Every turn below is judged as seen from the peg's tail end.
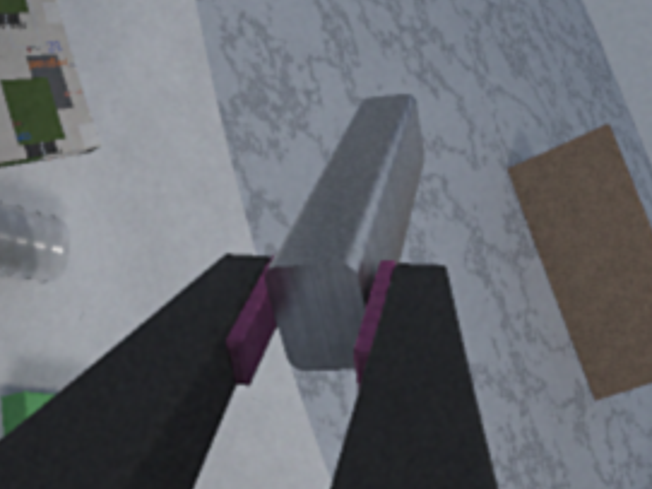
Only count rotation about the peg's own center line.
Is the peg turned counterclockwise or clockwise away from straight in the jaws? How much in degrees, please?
Counterclockwise, 7 degrees
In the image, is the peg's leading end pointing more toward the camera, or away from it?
Away
